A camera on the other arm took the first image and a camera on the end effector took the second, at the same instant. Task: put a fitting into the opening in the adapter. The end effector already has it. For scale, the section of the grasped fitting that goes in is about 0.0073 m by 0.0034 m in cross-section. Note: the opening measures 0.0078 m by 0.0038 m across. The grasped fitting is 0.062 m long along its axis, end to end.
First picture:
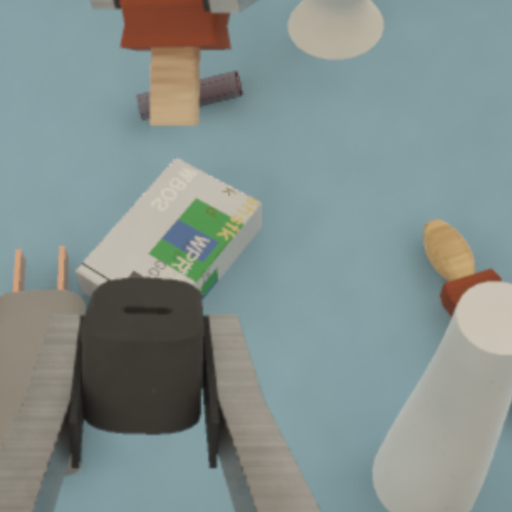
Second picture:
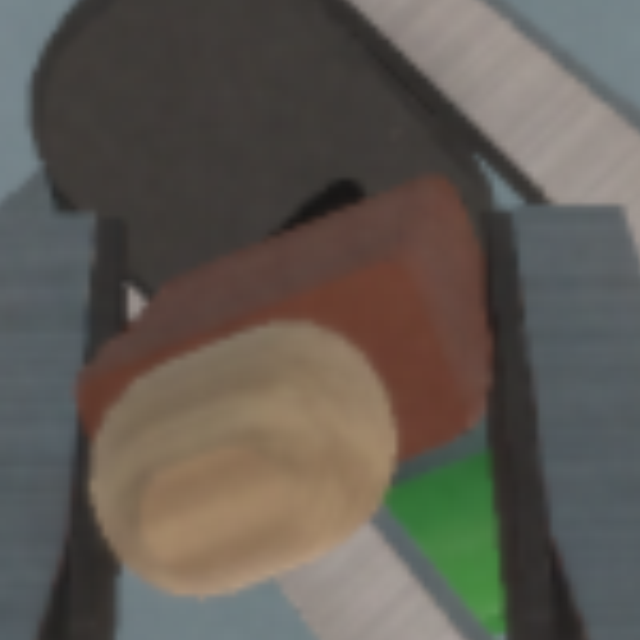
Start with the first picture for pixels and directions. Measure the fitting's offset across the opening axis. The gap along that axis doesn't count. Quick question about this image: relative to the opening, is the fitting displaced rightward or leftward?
It's displaced rightward.

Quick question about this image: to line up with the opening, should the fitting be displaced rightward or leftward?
It should be displaced leftward.

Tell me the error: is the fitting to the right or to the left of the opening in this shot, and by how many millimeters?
To the right, 3.7 millimeters

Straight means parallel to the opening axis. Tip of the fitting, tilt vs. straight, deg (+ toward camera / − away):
6.0°

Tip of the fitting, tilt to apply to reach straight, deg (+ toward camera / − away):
-6.0°

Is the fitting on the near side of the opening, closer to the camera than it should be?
No

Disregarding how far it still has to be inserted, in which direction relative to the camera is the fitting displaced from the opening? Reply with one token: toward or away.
away
